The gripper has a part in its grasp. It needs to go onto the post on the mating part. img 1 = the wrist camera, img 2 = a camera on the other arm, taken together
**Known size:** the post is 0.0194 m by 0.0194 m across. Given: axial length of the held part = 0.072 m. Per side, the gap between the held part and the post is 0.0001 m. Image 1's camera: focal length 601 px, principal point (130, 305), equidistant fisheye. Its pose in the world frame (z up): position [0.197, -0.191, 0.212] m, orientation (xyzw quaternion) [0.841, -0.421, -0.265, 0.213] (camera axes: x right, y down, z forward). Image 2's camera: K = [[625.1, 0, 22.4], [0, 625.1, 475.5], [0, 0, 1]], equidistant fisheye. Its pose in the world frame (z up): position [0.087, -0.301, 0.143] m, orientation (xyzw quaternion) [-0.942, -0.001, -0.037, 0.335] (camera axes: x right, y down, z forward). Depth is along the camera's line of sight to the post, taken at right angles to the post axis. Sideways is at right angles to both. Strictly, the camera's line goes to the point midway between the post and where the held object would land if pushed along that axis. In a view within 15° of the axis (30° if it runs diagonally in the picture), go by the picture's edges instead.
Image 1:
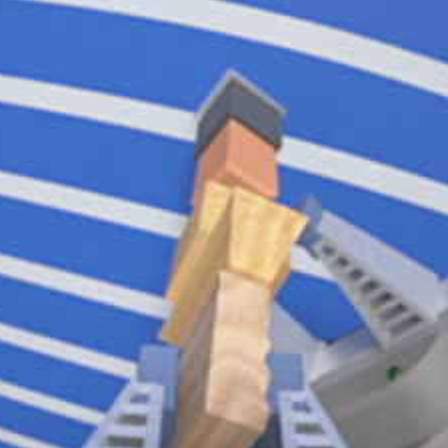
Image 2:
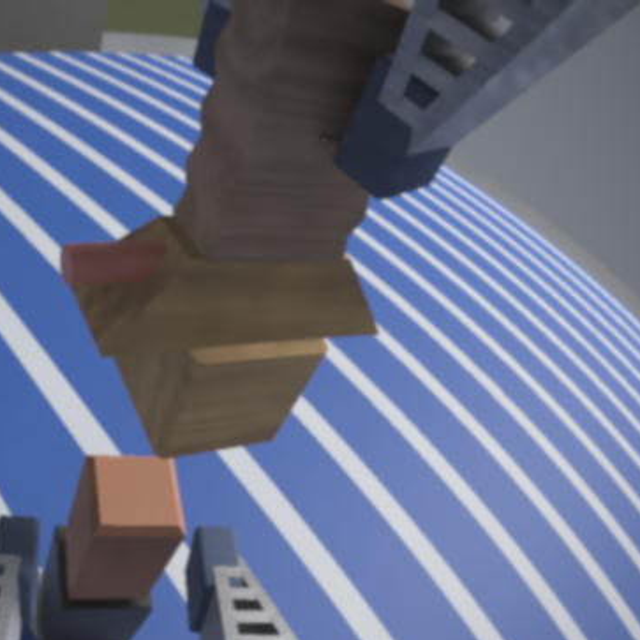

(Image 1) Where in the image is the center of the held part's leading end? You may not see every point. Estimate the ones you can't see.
(231, 231)

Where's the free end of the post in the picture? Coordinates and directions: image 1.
(233, 202)

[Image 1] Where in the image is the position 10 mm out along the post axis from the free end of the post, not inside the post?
(232, 219)

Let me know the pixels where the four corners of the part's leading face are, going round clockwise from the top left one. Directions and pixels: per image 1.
(207, 178), (290, 213), (252, 278), (174, 248)

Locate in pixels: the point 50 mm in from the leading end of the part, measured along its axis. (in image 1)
(219, 365)

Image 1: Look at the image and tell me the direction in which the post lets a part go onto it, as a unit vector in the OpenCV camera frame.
[0.18, -0.64, 0.75]

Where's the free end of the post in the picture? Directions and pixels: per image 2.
(136, 490)

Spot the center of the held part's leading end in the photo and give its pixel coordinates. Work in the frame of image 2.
(193, 397)

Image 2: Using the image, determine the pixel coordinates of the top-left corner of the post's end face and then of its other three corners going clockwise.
(94, 456), (168, 459), (179, 525), (101, 524)

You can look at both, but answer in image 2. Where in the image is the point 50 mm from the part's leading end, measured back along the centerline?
(294, 144)

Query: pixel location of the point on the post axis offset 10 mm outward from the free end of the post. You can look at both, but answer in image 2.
(148, 463)

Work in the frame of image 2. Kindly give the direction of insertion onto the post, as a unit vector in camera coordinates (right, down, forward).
[-0.07, 0.54, 0.84]

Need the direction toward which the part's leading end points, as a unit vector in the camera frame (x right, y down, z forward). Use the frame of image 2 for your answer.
[-0.07, 0.54, 0.84]

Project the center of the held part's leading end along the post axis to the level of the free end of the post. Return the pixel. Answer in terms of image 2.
(157, 476)

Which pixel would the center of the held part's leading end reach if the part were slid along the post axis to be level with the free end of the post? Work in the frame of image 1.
(234, 185)

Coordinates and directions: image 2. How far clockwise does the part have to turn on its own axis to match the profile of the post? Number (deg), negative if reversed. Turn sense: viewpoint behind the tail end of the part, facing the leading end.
13

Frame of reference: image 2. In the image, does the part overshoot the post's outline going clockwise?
No.

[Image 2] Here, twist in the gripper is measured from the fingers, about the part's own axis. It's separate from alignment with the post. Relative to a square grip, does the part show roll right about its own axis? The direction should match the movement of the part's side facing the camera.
no

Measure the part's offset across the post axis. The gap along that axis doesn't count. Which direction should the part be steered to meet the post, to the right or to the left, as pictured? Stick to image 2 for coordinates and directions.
It should be steered to the left.

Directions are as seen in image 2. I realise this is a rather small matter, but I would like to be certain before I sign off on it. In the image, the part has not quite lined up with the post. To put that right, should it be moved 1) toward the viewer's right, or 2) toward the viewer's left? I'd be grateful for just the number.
2

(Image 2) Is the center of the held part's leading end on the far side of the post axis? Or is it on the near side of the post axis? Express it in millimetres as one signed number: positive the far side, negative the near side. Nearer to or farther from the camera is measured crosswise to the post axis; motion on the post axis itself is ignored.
5.3

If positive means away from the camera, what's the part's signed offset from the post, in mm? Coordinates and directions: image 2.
+5.3 mm
